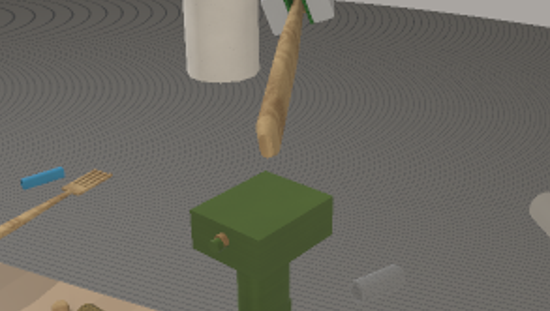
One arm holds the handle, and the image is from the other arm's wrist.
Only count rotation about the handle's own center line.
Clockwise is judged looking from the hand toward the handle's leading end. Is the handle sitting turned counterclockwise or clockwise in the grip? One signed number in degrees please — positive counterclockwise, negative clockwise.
+11.3
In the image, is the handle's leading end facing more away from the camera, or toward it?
Toward
